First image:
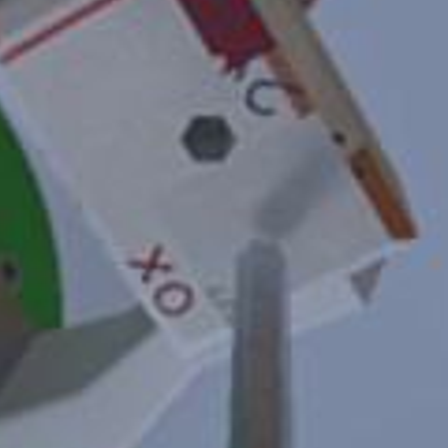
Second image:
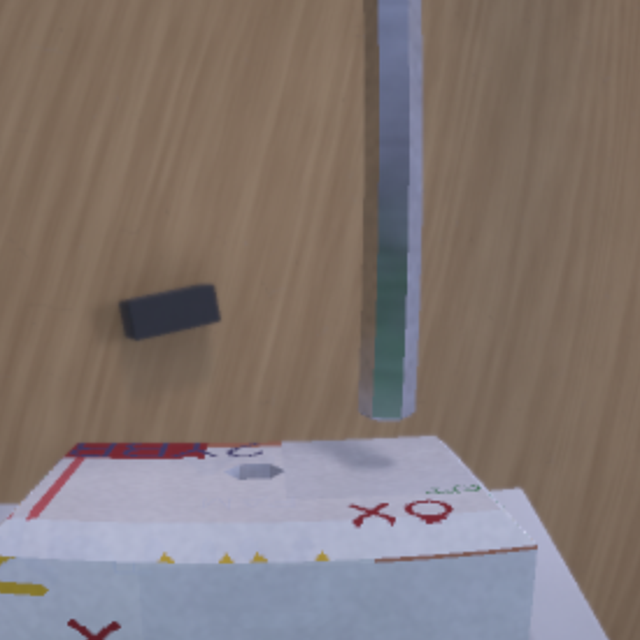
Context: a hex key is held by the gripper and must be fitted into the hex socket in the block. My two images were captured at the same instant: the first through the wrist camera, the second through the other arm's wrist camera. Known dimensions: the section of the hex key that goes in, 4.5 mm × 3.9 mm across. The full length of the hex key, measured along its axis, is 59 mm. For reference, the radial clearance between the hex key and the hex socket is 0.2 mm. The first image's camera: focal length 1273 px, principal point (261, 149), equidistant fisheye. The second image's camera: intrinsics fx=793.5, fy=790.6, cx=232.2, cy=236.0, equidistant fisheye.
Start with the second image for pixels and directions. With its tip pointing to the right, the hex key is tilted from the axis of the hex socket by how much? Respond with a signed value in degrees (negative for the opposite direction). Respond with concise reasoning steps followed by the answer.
Tip at (386, 414)
30 mm back along its center line: (392, 34)
If it were straight, that would be at (376, 38)
The difference has a component of 15.1 px to the right
At about 12.56 px/mm, that's 15.1 / 12.56 = 1.2 mm
Its rear end leans asin(1.2 / 30) = 2° that way, so its tip points to the left
So: -2
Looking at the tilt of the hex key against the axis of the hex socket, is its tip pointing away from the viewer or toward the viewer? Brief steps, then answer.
If it were straight, the hex key would be seen about 77° from end-on
It's seen about 75° from end-on
Its rear end leans 77 - 75 = 2° toward the viewer, so its tip points away from the viewer
So: Away
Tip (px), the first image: (261, 260)
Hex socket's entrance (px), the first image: (208, 139)
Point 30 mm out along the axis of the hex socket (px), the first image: (202, 304)
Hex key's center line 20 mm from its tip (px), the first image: (261, 396)
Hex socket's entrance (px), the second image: (254, 471)
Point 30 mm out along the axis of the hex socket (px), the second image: (245, 98)
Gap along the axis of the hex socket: 4.6 mm
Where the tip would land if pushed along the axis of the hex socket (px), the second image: (385, 469)
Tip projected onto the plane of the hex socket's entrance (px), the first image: (260, 237)
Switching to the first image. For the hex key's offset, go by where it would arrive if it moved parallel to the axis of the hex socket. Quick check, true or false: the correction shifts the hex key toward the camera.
True
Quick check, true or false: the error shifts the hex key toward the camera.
False
